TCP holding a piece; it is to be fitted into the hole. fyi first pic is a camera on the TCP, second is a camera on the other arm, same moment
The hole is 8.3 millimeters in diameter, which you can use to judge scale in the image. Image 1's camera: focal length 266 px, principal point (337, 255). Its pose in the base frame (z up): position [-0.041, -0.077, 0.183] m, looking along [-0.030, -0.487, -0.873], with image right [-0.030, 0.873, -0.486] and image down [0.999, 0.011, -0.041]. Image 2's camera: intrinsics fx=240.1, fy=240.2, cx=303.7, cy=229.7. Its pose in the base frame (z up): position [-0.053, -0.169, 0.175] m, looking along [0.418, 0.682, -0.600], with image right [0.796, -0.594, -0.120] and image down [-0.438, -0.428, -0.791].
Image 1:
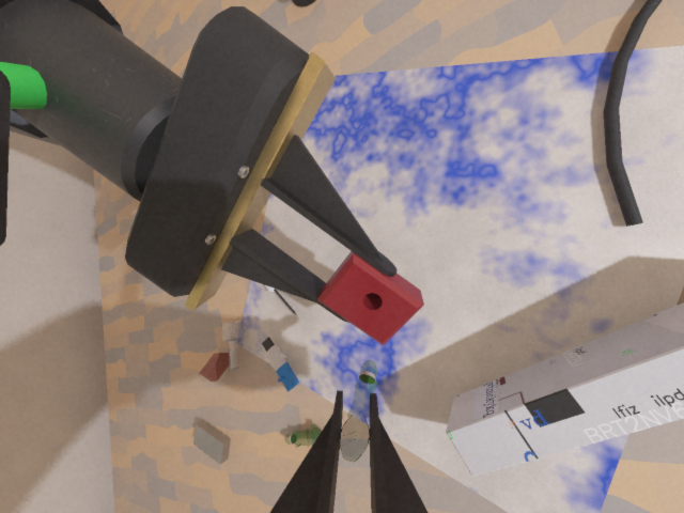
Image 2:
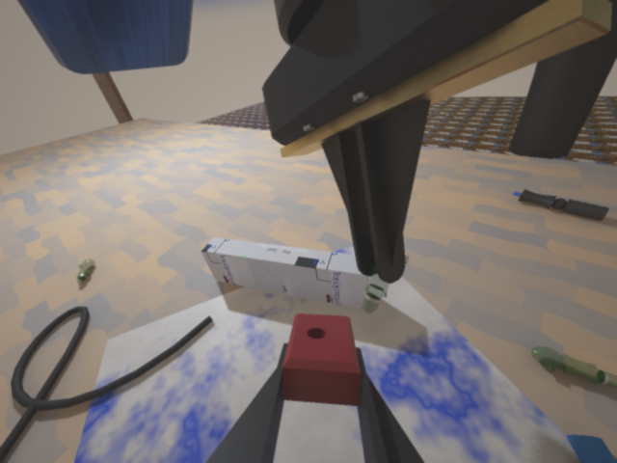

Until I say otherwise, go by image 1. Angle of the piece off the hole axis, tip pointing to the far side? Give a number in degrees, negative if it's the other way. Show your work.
If it were straight, the piece would be seen about 42° from end-on
It's seen about 59° from end-on
Its rear end leans 59 - 42 = 17° to the far side, so its tip points to the near side
Answer: -17
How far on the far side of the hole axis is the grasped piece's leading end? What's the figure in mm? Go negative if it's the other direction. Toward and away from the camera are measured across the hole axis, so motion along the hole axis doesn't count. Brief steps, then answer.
Image 1: tip at (370, 362), hole at (372, 301)
Image 2: tip at (367, 311), hole at (316, 333)
Let g be the gap along the axis, d the offset away from image 1's camera, and s the offset to the right in image 1
s ≈ 1.6 mm
In image 1 it looks 27.7 mm out along the axis: 0.49 g + 0.87 d - 0.01 s = 27.7
In image 2 it looks 11.1 mm out along the axis: 0.84 g + 0.28 d + 0.46 s = 11.1
Solving: g = 2.1 mm, d = 30.7 mm
Answer: 30.7
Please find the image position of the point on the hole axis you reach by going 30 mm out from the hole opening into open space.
(367, 347)
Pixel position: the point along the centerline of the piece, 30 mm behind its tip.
(355, 433)
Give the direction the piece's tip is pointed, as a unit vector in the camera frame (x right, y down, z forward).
[0.29, -0.58, 0.76]
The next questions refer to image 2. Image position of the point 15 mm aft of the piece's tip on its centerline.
(378, 284)
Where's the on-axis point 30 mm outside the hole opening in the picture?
(317, 267)
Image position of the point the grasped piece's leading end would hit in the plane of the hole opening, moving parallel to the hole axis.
(367, 315)
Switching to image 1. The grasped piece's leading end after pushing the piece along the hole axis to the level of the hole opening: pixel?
(370, 359)
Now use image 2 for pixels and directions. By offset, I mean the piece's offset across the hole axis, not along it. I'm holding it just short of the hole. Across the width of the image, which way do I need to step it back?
To the left.
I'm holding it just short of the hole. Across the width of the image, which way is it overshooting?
To the right.
